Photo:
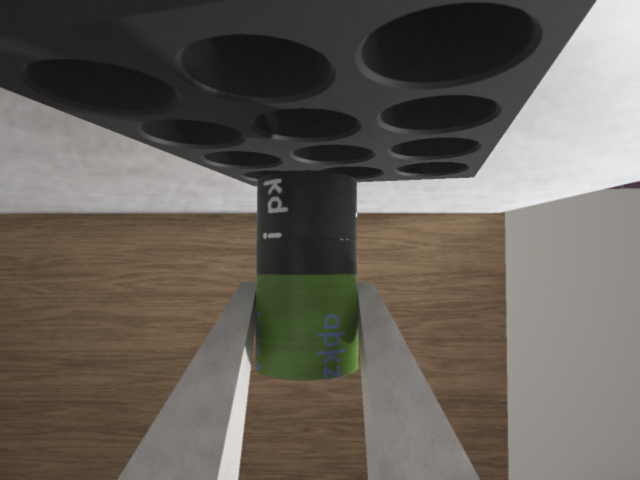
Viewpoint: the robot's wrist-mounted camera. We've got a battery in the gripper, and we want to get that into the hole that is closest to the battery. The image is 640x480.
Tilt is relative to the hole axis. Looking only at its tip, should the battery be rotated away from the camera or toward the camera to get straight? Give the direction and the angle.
Toward the camera, 2°

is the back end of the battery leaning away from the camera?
no

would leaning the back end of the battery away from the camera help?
yes

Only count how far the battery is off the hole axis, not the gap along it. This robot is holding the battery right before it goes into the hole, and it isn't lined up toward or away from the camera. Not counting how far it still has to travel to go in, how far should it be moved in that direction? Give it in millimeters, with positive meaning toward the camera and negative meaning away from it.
+4.9 mm
